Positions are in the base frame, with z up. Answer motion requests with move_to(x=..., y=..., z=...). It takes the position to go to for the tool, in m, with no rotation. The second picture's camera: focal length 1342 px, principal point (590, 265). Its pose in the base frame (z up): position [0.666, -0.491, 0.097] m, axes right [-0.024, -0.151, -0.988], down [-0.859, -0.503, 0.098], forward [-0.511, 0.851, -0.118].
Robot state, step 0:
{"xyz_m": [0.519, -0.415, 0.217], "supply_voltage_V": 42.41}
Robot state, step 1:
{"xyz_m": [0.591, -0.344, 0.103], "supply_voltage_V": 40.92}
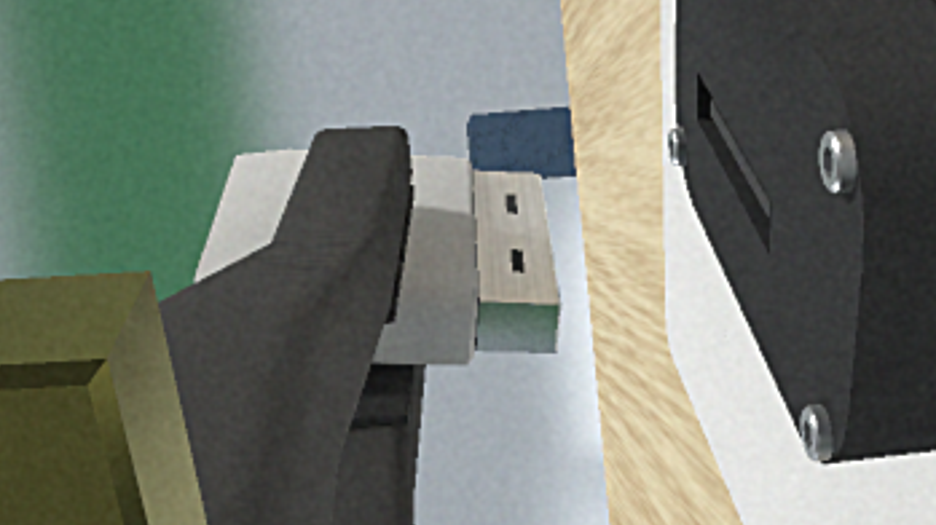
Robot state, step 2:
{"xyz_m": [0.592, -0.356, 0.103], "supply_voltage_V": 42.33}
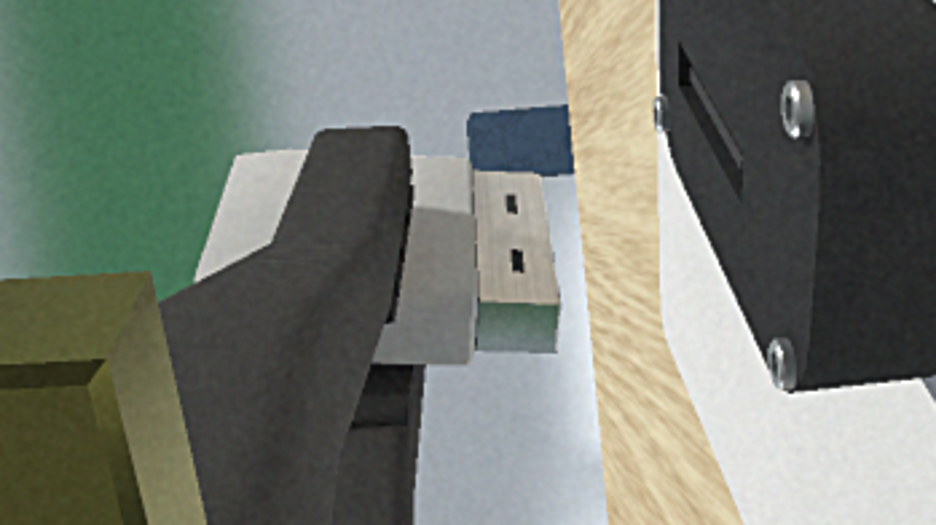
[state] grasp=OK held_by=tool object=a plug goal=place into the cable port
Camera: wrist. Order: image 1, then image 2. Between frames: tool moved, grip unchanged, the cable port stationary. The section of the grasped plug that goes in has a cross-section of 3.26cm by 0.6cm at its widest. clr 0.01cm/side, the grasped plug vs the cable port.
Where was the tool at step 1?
[0.591, -0.344, 0.103]

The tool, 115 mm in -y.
move_to(x=0.592, y=-0.471, z=0.103)
